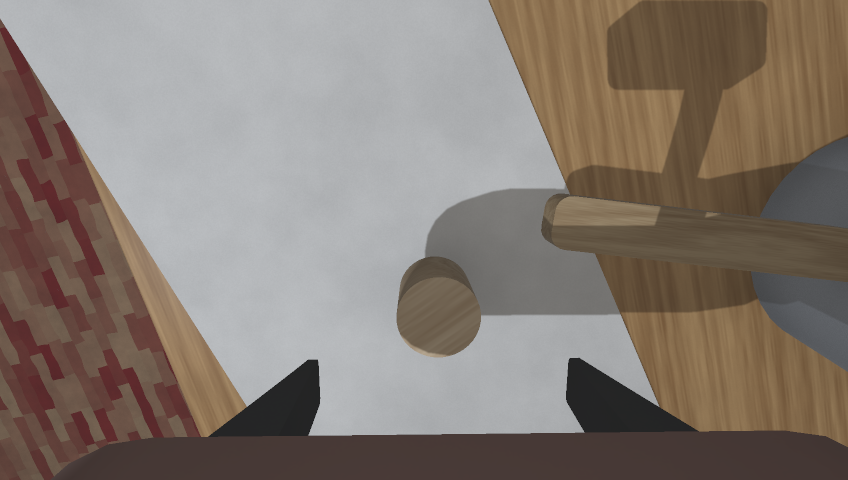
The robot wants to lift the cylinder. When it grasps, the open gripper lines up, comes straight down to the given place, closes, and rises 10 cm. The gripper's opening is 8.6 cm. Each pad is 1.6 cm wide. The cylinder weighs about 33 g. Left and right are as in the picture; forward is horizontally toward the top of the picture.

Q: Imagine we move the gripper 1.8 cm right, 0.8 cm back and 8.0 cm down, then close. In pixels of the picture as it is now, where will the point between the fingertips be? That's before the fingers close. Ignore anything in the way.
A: (467, 316)

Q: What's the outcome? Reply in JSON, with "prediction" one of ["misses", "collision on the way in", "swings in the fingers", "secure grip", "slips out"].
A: {"prediction": "secure grip"}
